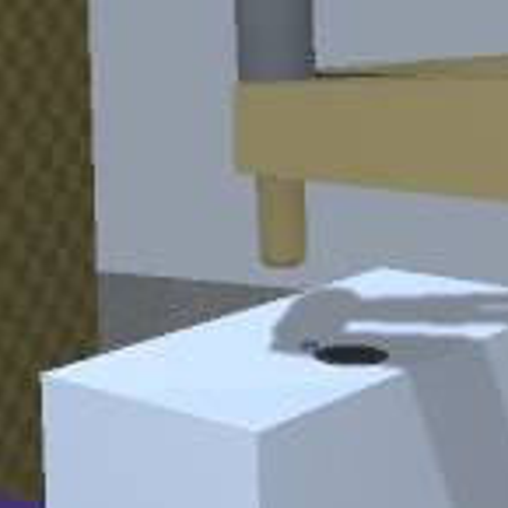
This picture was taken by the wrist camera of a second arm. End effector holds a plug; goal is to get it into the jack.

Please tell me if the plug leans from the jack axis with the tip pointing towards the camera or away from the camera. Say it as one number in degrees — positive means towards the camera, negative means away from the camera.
3.5
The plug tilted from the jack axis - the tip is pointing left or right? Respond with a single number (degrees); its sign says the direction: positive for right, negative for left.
1.8
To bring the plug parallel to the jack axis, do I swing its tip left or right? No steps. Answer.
left
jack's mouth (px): (350, 355)
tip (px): (283, 265)
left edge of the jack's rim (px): (324, 355)
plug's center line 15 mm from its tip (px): (278, 134)
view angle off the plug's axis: 81.1°
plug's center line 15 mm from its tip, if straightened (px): (282, 135)
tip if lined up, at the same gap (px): (350, 262)
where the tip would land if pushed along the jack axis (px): (284, 358)
